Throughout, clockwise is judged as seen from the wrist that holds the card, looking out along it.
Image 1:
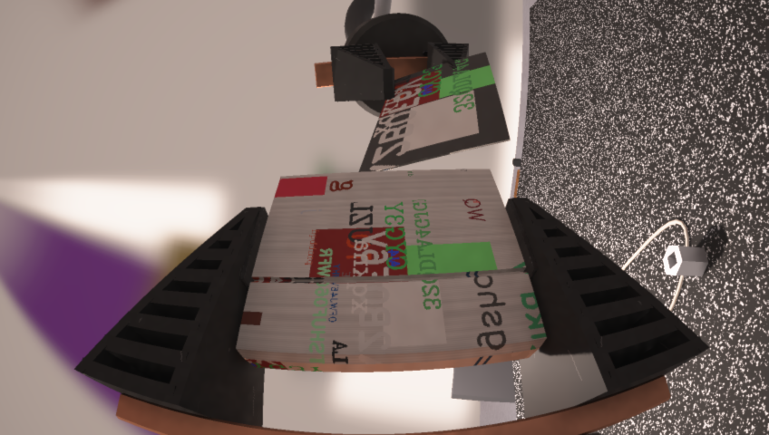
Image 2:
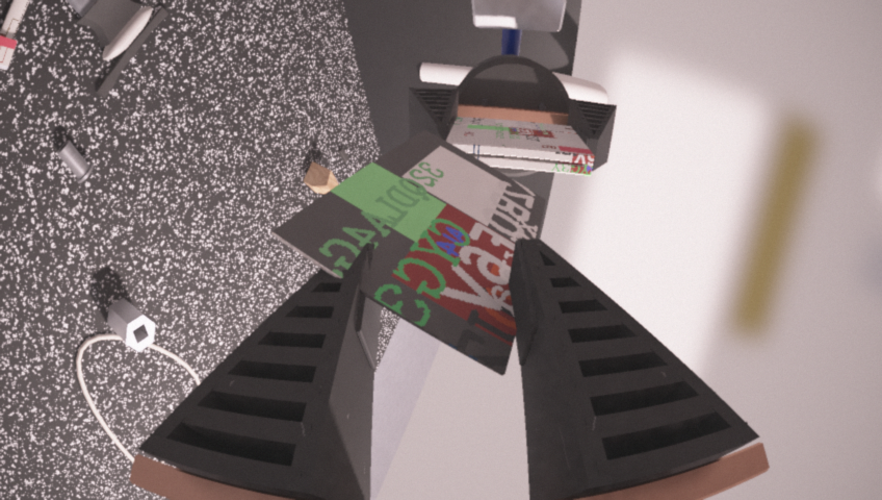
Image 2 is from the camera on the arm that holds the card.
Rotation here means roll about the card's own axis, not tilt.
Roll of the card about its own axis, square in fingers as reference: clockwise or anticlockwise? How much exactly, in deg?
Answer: clockwise, 26°

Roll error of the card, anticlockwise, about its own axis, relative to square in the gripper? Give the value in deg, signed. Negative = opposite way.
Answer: -26

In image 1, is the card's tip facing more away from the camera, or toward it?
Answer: toward
